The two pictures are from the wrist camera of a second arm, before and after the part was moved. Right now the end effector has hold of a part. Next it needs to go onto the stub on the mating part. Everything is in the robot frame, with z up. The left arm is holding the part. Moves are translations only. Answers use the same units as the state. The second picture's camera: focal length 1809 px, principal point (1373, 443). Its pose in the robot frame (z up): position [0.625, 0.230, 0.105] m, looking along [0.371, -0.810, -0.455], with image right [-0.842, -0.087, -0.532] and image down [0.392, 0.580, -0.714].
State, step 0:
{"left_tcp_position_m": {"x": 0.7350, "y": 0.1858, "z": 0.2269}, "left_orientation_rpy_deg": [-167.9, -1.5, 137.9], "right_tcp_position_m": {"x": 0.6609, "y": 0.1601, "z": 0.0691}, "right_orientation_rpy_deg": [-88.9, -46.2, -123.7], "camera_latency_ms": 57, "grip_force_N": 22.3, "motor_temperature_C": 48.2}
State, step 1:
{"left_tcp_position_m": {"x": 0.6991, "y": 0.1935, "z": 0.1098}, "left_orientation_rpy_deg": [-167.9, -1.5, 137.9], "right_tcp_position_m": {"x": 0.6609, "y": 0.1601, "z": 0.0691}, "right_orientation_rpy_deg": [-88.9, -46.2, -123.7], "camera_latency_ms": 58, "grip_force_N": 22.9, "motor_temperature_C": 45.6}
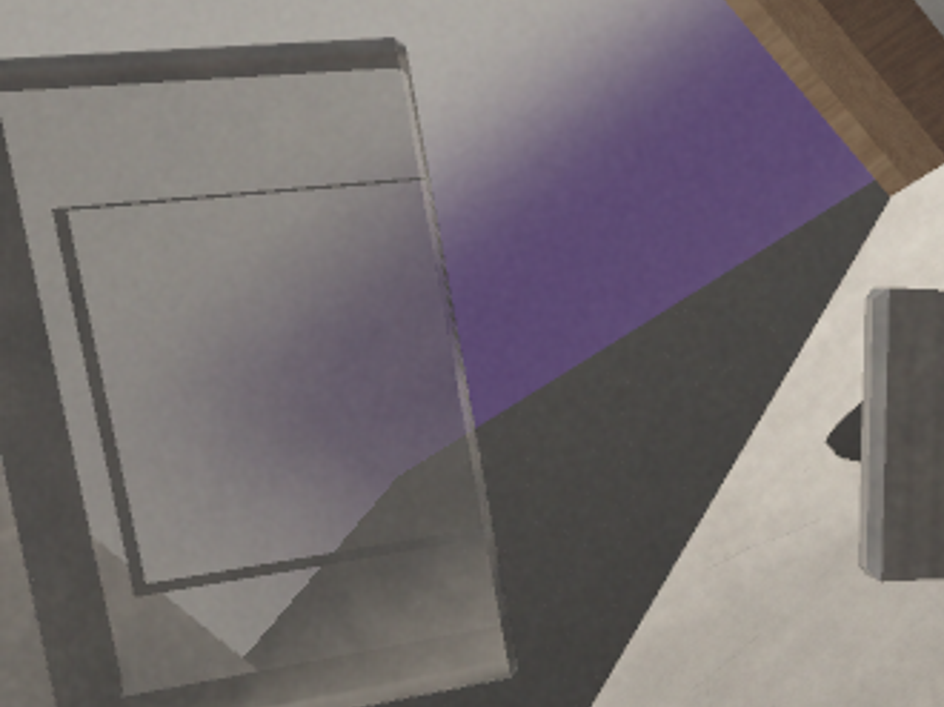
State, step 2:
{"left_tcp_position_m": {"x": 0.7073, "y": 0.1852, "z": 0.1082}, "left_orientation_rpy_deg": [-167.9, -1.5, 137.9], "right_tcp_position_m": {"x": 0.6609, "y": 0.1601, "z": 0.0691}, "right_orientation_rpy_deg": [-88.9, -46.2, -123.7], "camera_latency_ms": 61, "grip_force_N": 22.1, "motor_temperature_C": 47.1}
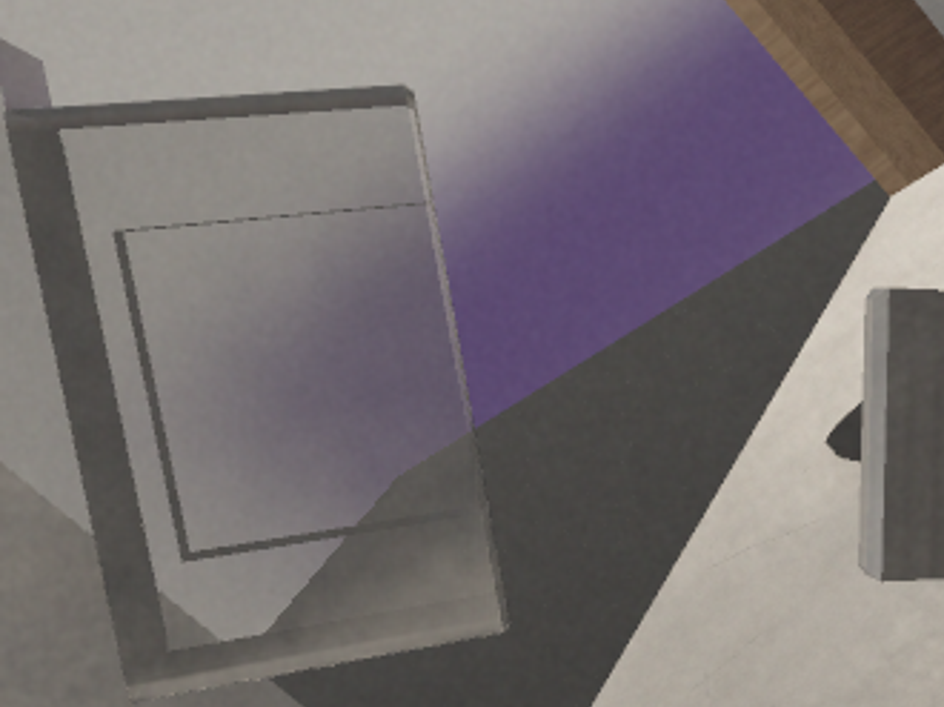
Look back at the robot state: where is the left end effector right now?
{"x": 0.7073, "y": 0.1852, "z": 0.1082}
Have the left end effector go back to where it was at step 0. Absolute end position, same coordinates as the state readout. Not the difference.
{"x": 0.7350, "y": 0.1858, "z": 0.2269}
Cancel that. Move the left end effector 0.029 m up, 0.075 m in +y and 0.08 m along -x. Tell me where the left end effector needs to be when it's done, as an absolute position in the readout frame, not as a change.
{"x": 0.6273, "y": 0.2602, "z": 0.1372}
